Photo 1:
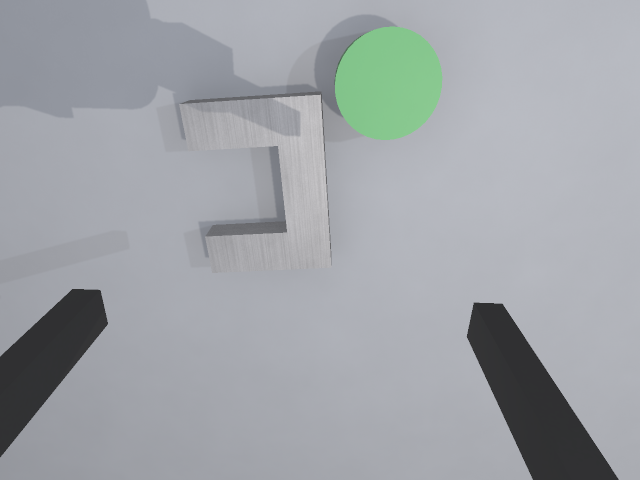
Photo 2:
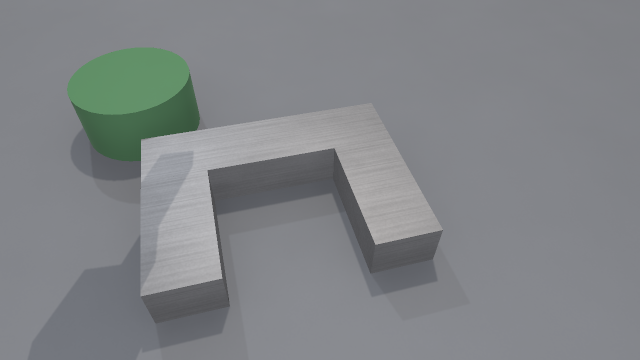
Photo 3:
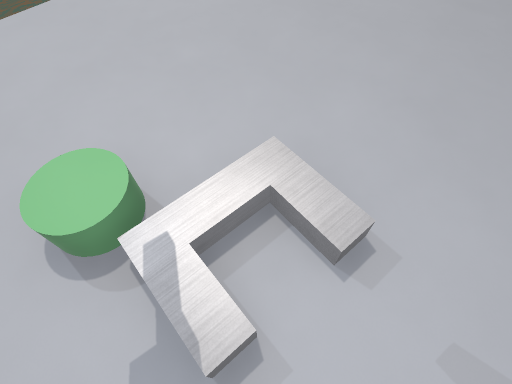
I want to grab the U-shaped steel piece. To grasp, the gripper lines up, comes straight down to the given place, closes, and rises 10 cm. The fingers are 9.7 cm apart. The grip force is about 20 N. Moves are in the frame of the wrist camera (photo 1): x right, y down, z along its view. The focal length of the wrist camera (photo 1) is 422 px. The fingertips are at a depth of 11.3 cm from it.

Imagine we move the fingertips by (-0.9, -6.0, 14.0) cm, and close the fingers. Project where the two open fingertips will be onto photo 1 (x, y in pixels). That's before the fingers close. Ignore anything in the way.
(209, 168) and (370, 173)

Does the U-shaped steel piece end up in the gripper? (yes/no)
yes

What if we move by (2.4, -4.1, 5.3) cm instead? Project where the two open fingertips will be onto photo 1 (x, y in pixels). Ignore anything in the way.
(236, 180) and (483, 188)

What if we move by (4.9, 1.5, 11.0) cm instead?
(305, 300) and (488, 307)

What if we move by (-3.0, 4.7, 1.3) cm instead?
(27, 455) and (351, 468)

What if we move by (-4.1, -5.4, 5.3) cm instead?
(70, 147) and (316, 154)
